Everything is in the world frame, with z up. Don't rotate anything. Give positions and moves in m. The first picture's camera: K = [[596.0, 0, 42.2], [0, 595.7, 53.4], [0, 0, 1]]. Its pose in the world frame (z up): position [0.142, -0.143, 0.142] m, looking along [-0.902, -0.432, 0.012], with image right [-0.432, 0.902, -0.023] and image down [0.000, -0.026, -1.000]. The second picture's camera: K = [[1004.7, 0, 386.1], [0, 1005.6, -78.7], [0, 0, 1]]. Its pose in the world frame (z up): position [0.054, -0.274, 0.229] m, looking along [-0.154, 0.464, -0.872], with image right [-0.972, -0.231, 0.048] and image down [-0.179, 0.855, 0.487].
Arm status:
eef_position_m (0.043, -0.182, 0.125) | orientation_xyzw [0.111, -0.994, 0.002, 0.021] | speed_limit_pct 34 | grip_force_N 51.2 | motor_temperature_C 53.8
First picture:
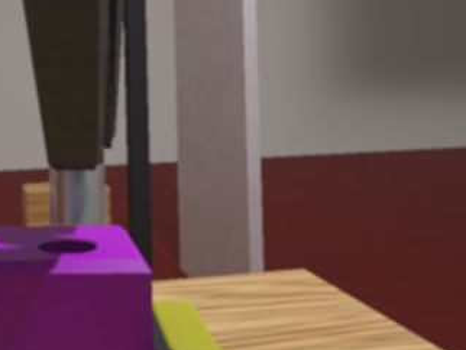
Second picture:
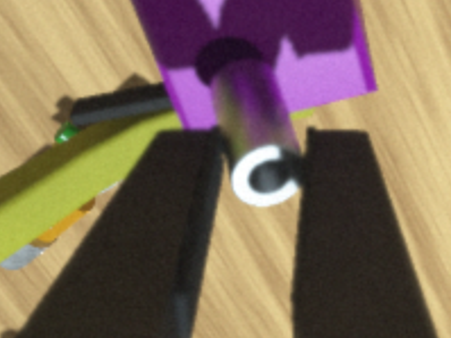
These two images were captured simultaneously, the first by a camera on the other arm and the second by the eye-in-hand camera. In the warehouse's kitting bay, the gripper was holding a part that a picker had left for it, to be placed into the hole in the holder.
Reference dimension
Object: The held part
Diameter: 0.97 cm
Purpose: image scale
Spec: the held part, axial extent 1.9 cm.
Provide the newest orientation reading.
[0.111, -0.994, 0.002, 0.021]
